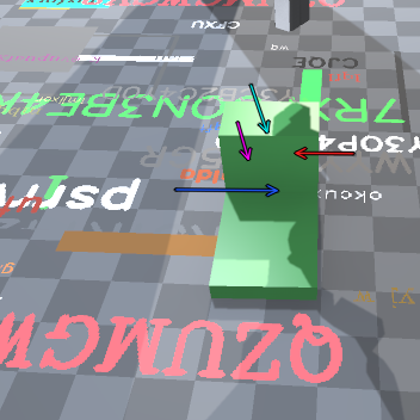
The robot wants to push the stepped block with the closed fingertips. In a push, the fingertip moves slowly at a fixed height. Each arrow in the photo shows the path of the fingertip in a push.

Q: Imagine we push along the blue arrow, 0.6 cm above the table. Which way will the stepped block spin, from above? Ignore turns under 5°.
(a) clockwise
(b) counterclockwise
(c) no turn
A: a
